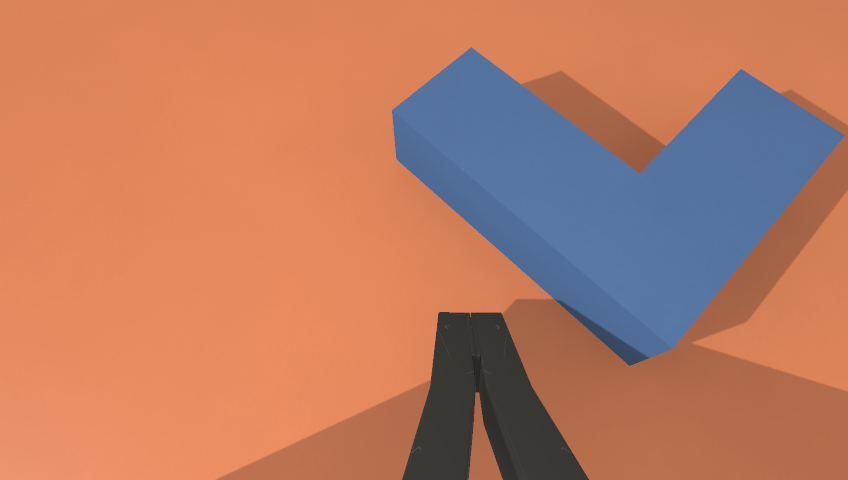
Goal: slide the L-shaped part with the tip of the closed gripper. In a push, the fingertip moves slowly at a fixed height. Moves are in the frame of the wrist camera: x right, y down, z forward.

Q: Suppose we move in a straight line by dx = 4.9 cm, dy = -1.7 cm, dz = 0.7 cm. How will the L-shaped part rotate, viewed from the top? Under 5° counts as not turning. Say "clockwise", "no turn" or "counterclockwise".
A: counterclockwise

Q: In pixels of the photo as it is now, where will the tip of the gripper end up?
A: (678, 250)

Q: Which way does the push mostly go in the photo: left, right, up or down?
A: right

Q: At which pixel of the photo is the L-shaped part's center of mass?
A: (607, 192)
